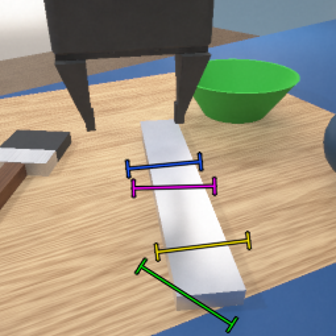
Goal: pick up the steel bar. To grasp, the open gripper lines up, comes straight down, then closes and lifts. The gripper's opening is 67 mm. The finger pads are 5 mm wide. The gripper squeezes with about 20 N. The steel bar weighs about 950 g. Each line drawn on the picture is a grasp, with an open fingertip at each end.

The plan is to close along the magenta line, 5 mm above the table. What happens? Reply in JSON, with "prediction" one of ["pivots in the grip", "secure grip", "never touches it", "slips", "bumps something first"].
{"prediction": "secure grip"}
